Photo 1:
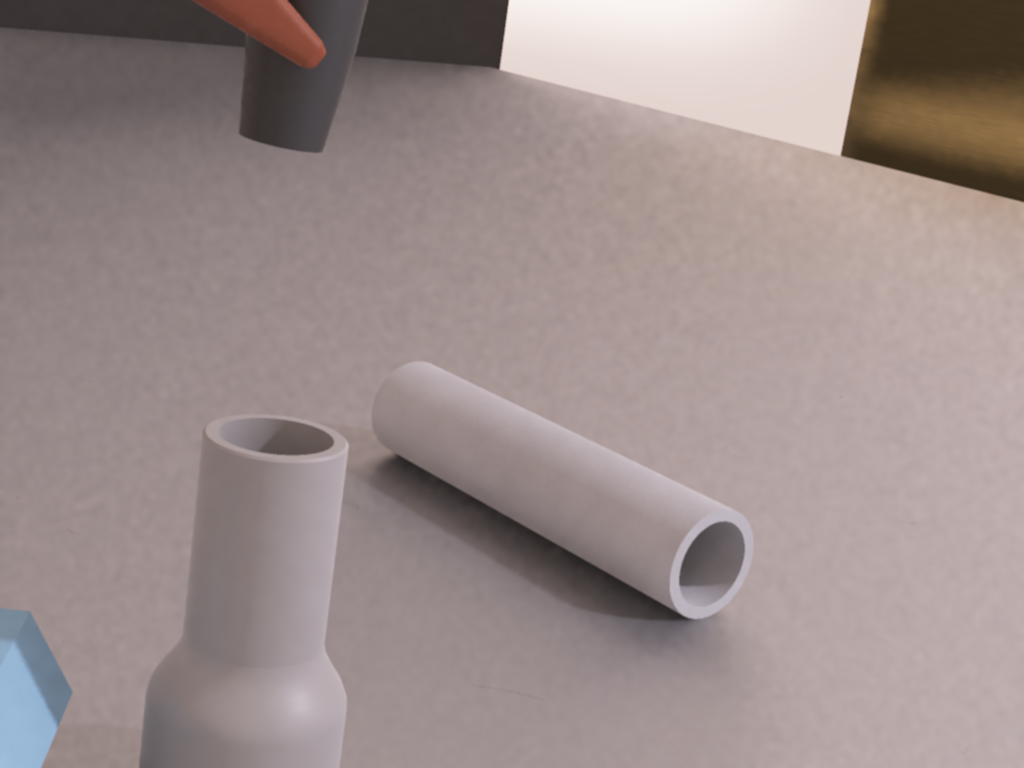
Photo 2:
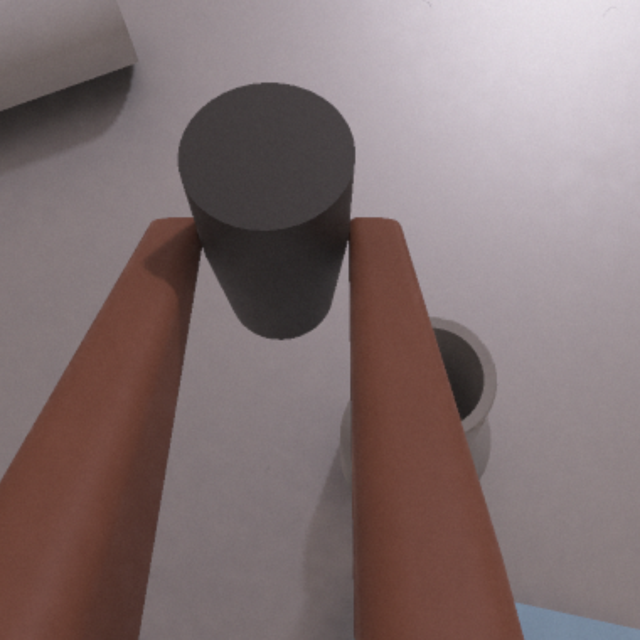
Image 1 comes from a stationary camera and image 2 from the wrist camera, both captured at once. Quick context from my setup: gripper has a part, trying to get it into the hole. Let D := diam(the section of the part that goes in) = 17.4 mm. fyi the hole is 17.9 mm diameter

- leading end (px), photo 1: (281, 142)
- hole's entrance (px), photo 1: (276, 436)
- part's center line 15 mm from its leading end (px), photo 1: (299, 49)
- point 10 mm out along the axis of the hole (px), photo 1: (283, 374)
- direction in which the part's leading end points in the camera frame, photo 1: [-0.23, 0.94, 0.24]
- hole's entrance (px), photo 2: (431, 377)
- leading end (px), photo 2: (281, 292)
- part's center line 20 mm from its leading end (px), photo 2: (273, 215)
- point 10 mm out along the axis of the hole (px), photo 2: (436, 359)
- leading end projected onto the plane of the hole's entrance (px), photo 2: (296, 380)
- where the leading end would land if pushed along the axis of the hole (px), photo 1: (254, 391)
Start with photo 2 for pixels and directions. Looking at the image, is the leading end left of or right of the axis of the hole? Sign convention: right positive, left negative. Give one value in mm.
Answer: -23.1
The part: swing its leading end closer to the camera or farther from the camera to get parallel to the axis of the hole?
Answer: farther
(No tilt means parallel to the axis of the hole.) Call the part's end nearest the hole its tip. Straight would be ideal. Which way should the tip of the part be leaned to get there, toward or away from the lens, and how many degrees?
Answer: Away from the lens, 5°
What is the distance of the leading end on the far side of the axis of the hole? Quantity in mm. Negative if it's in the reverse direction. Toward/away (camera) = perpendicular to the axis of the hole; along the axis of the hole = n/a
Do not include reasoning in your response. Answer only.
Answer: -2.1
